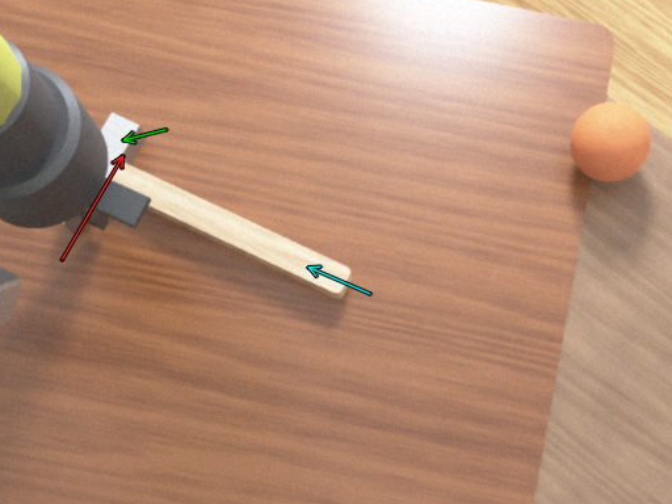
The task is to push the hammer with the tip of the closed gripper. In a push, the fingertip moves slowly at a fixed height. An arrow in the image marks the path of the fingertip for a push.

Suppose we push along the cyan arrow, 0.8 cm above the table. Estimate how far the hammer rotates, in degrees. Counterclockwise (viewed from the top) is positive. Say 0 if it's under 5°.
0
